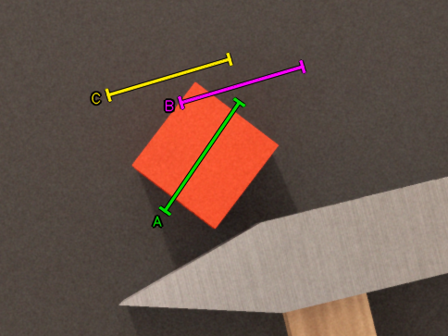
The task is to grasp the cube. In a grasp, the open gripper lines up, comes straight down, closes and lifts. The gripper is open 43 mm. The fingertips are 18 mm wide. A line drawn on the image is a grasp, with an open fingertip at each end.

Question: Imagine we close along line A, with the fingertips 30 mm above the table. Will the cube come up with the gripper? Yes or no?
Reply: Yes
